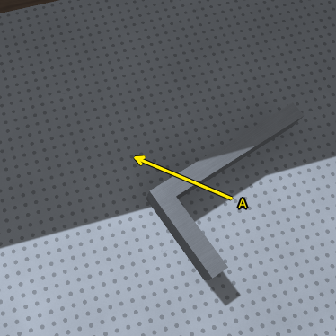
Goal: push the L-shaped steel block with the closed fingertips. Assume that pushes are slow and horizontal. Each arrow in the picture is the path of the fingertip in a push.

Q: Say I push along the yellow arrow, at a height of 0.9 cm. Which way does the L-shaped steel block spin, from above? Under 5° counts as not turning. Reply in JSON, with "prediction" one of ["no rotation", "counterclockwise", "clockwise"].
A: {"prediction": "clockwise"}
